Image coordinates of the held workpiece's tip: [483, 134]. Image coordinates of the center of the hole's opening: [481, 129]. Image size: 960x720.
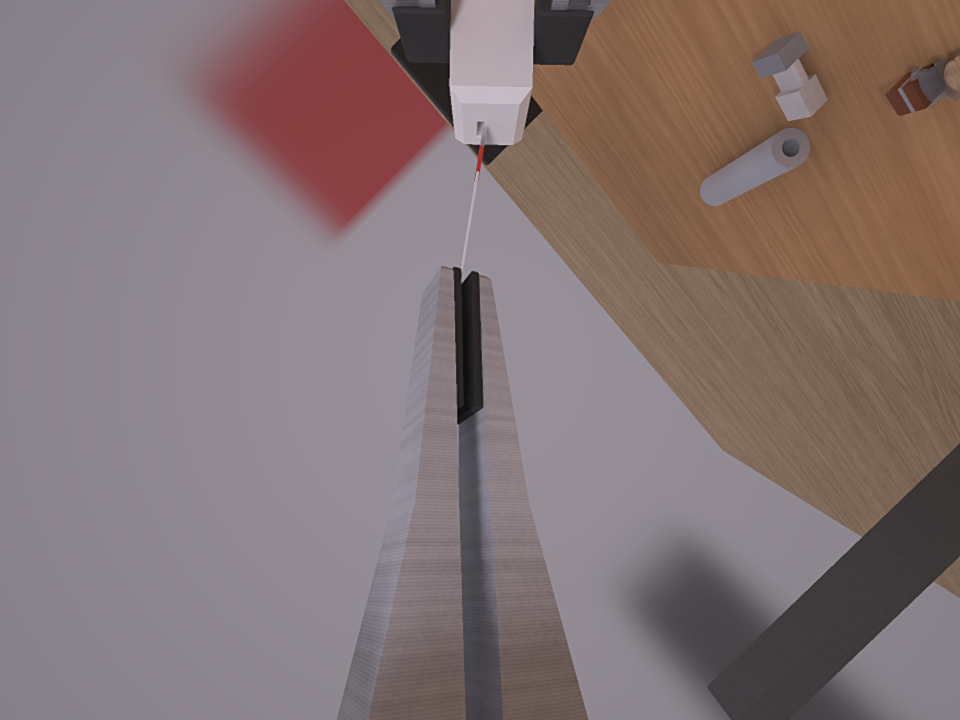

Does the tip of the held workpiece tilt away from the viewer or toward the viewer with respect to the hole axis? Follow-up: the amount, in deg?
0°
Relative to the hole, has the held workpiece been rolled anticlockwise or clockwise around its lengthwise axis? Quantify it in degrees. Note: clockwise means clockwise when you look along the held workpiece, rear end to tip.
clockwise, 4°
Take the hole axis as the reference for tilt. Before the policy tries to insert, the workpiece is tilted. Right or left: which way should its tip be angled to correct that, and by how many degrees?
Left, 8 degrees
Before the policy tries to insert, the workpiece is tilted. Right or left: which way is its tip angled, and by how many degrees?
Right, 8 degrees
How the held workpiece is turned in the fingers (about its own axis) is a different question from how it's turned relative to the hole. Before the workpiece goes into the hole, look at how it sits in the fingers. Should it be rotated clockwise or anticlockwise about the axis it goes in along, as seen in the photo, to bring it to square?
It should be rotated clockwise.
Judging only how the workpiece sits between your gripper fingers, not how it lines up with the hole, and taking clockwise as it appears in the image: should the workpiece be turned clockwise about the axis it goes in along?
Yes
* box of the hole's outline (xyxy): [477, 121, 484, 136]
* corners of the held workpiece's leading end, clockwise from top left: [483, 127], [487, 128], [484, 141], [480, 140]
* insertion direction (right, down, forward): [0.02, -1.00, -0.01]
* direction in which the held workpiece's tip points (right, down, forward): [0.16, -0.99, -0.01]
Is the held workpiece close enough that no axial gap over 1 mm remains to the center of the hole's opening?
yes
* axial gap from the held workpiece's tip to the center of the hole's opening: 0.8 mm
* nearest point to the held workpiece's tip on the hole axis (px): [480, 132]
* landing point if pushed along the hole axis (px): [483, 131]
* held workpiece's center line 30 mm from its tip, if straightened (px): [481, 262]
